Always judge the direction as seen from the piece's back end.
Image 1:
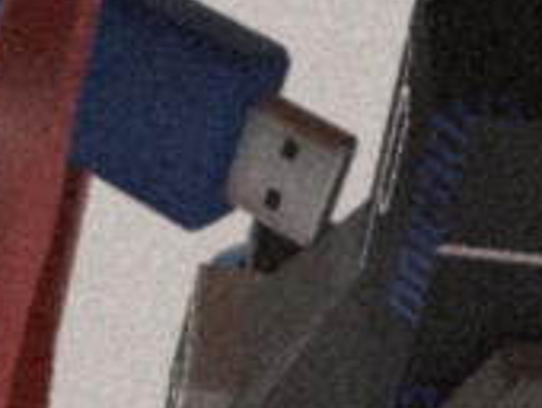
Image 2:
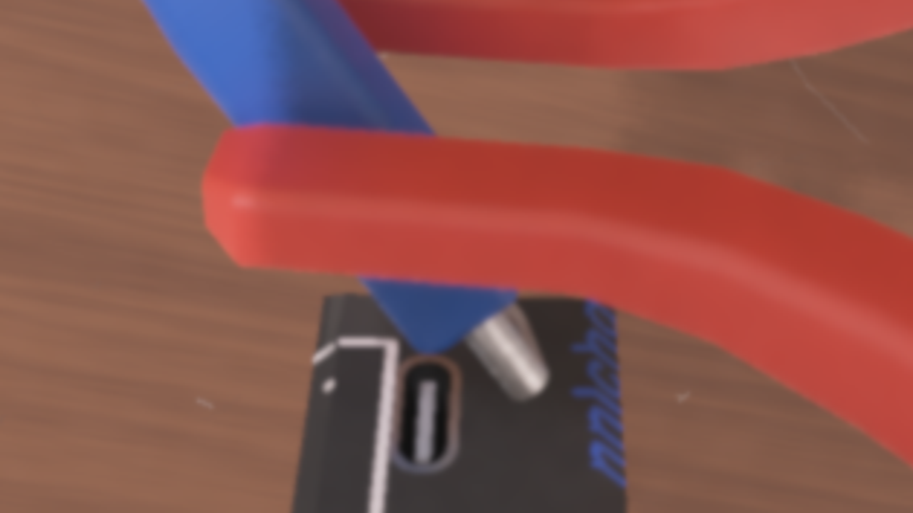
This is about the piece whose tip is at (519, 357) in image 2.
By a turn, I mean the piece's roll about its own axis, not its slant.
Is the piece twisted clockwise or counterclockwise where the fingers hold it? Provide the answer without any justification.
Counterclockwise
